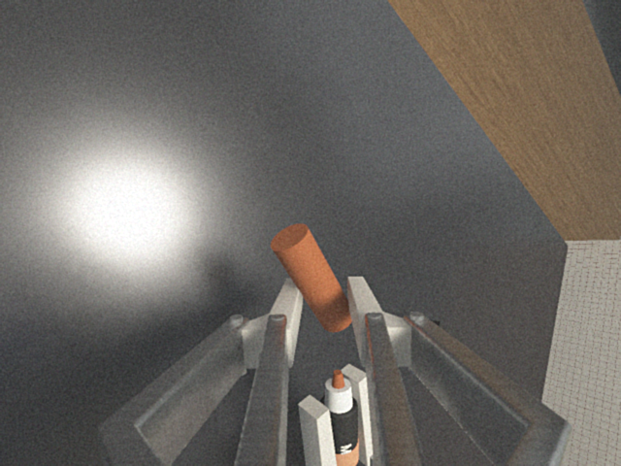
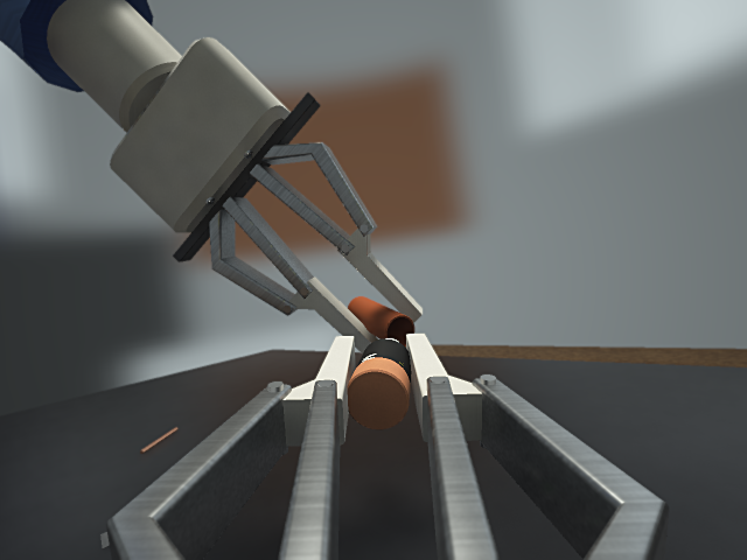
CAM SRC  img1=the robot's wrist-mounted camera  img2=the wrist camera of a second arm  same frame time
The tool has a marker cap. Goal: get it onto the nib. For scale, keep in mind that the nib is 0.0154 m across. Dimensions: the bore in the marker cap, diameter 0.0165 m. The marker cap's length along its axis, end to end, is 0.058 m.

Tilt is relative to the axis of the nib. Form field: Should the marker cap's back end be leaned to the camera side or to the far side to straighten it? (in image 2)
The back end should be leaned 8.6° to the camera side.

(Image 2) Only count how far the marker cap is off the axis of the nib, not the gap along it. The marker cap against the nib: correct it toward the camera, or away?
toward the camera

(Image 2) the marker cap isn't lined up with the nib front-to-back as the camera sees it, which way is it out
back, away from the camera

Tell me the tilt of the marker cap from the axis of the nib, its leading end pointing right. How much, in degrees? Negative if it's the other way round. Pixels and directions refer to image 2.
31.3

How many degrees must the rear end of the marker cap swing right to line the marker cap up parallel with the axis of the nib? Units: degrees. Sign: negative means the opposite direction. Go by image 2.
31.3

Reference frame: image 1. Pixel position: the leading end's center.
(337, 317)

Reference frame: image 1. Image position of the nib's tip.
(337, 372)

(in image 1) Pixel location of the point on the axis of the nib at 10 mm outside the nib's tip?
(337, 355)

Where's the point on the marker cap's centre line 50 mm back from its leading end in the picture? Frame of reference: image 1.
(296, 249)

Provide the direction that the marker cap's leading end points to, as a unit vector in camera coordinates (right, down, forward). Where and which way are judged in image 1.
[0.42, 0.76, 0.49]

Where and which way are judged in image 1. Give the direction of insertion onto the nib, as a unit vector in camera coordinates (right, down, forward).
[0.03, 0.99, 0.16]

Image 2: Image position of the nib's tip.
(390, 347)

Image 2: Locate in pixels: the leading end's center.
(400, 331)

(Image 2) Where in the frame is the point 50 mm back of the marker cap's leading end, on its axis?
(364, 312)

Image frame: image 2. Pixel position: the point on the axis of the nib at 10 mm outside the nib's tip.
(392, 340)

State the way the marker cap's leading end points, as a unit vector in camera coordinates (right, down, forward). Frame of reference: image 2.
[0.42, 0.14, -0.90]

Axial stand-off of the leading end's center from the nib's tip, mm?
30.2 mm

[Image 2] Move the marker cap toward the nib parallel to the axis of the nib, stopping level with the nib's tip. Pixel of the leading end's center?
(396, 350)

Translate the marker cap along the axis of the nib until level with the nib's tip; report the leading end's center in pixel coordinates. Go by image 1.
(338, 369)
